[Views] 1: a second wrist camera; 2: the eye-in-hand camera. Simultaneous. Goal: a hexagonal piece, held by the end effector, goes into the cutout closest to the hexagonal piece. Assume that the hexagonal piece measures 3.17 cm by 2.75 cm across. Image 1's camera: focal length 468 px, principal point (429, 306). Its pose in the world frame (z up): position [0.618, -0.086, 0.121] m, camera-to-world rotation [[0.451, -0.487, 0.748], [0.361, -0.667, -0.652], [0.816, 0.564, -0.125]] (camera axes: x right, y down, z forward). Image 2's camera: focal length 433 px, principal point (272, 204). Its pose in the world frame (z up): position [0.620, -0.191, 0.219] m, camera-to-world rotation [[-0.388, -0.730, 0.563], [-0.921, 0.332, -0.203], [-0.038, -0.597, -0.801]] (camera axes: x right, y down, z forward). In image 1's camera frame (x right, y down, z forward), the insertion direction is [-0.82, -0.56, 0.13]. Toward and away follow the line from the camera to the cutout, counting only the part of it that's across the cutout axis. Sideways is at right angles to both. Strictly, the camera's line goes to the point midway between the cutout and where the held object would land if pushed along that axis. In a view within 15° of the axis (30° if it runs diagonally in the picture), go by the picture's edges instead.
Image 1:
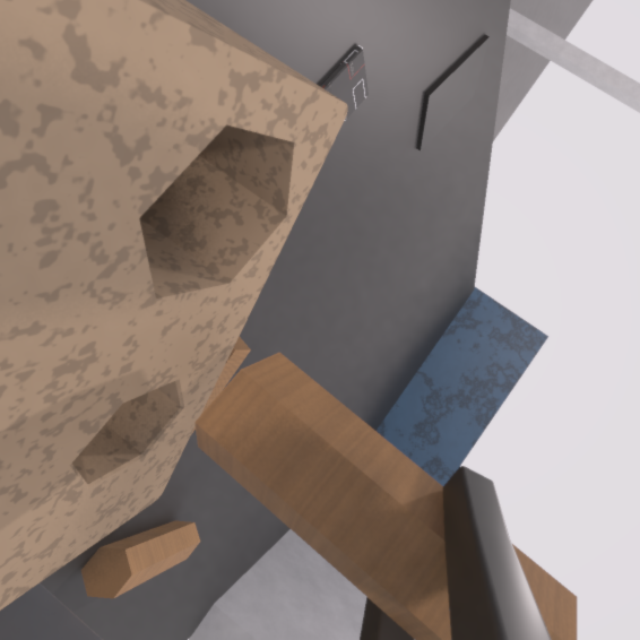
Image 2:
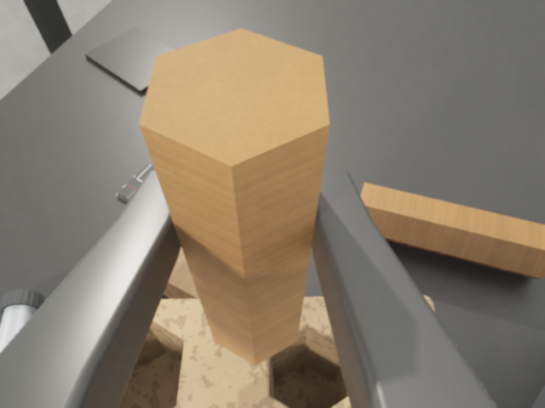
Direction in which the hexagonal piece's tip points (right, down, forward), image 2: [0.00, 0.58, 0.82]
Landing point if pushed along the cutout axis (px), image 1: (196, 364)
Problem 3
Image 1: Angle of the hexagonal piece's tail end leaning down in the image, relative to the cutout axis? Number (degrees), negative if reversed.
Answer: 3
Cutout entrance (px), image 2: (308, 370)
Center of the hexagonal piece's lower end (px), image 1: (239, 398)
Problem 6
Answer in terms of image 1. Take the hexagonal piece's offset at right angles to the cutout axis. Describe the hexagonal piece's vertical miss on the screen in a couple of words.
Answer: Too far up
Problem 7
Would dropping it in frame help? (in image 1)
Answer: Yes
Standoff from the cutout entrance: 15.5 mm
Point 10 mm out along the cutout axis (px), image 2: (309, 361)
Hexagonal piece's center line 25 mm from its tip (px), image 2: (253, 287)
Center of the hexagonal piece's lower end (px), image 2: (256, 318)
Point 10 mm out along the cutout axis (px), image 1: (163, 455)
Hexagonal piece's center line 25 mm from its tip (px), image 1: (309, 458)
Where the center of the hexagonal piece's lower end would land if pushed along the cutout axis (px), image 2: (259, 334)
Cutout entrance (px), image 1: (134, 432)
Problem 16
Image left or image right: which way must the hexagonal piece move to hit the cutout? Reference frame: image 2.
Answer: Image right
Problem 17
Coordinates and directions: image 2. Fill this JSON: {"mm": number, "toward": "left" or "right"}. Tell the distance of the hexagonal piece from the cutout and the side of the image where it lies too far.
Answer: {"mm": 17.0, "toward": "left"}
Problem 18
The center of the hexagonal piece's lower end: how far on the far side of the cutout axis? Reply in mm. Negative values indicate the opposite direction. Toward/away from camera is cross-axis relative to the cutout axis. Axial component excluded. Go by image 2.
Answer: 13.9
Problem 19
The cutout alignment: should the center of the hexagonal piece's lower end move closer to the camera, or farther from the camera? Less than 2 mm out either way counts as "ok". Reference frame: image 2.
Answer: Closer
